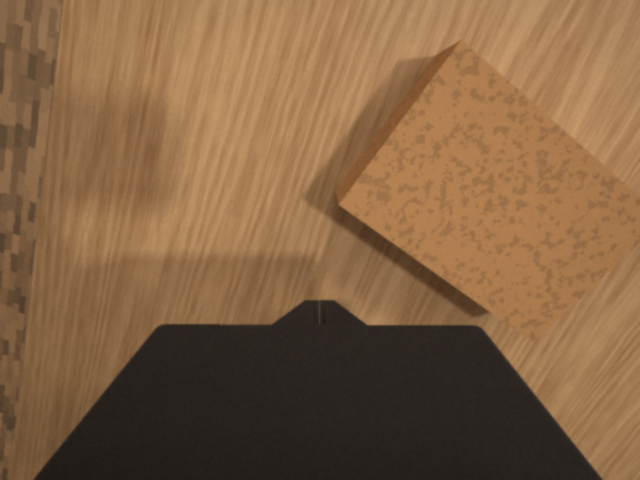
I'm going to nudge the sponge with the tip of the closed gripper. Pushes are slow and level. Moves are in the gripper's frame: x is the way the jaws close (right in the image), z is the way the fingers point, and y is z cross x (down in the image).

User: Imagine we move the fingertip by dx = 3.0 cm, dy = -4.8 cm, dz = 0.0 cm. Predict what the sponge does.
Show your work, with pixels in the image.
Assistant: The push goes from [319, 304] to [402, 188].
In the image, it goes mostly up.
The center of mass is at [485, 203].
The push's line passes left of the center of mass.
Pushing up, left of the center of mass, turns it clockwise.
Answer: It slides, and turns clockwise by about 20° (seen from above).

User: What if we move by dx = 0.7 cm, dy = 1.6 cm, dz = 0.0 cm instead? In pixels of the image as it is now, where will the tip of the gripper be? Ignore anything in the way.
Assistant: [336, 338]

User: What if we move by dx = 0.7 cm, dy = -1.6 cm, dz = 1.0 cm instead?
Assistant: [336, 259]
